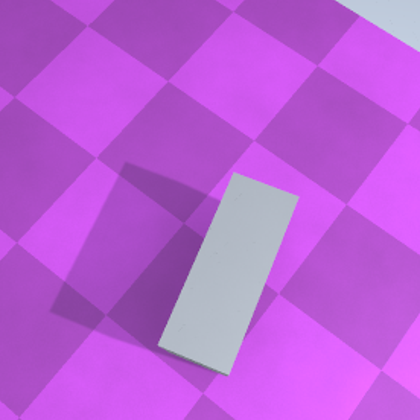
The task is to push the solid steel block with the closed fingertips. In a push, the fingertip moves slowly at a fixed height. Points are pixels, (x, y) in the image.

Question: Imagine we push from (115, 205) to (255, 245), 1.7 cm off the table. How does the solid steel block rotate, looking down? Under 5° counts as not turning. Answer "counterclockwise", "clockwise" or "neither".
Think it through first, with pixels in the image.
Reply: In the image, it goes mostly right.
The center of mass is at (230, 279).
The push's line passes above the center of mass.
Pushing right, above the center of mass, turns it clockwise.
Answer: clockwise
